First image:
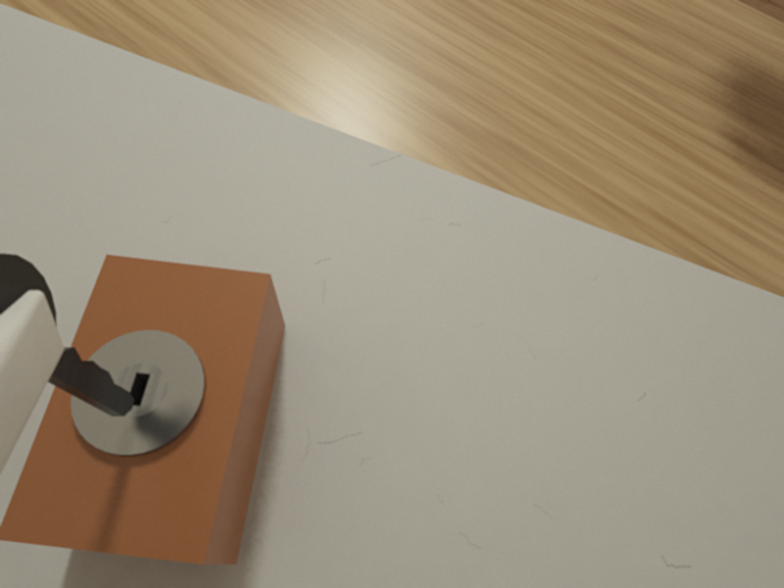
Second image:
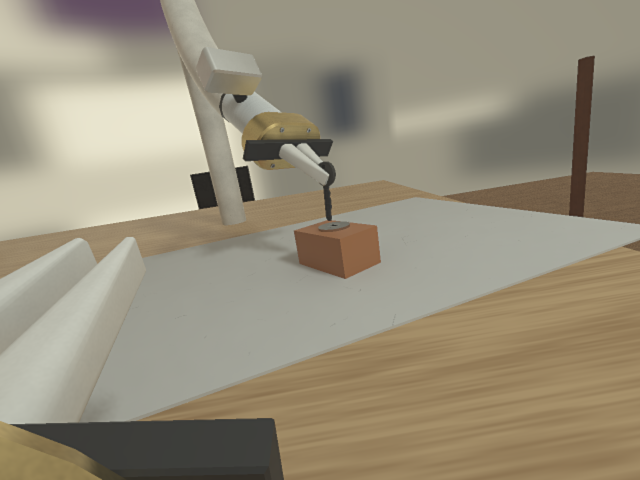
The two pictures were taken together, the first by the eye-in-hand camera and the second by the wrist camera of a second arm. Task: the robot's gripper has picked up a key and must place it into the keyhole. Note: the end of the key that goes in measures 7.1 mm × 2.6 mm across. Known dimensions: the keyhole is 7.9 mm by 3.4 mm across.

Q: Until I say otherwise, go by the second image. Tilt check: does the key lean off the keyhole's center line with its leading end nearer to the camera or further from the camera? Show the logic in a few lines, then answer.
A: If it were straight, the key would be seen about 78° from end-on
It's seen about 80° from end-on
Its tail end leans 80 - 78 = 2° further from the camera, so its leading end points nearer to the camera
Answer: nearer
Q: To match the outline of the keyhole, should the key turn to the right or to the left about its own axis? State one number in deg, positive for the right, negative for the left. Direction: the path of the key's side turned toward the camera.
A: -7
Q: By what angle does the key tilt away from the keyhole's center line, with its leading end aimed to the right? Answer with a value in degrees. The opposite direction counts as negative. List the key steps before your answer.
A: Leading end at (329, 220)
50 mm back along its center line: (325, 167)
If it were straight, that would be at (322, 167)
The difference has a component of 3.0 px to the right
At about 1.09 px/mm, that's 3.0 / 1.09 = 2.8 mm
Its tail end leans asin(2.8 / 50) = 3° that way, so its leading end points to the left
Answer: -3
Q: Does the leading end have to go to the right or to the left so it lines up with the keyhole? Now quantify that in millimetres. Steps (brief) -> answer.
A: Leading end at (329, 220), keyhole at (333, 225)
Gap along the axis ≈ 4.1 mm
Pushed straight in, it lands at (330, 225)
Its miss has a component of 3.4 px to the left
Scale that way ≈ 1.05 px/mm
Offset = 3.4 / 1.05 = 3.2 mm
Answer: right, 3.2 mm
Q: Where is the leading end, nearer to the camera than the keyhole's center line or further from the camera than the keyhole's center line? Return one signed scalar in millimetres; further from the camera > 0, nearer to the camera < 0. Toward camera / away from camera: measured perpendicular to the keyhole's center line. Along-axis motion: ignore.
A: 3.4
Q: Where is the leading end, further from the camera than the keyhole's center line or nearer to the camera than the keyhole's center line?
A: further
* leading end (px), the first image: (127, 404)
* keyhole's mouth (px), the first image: (138, 389)
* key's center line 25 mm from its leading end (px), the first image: (67, 367)
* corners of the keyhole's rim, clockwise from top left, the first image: (136, 372), (150, 374), (140, 406), (125, 404)
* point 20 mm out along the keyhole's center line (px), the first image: (103, 361)
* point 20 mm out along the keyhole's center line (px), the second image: (330, 204)
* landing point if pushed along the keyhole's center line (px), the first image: (134, 408)
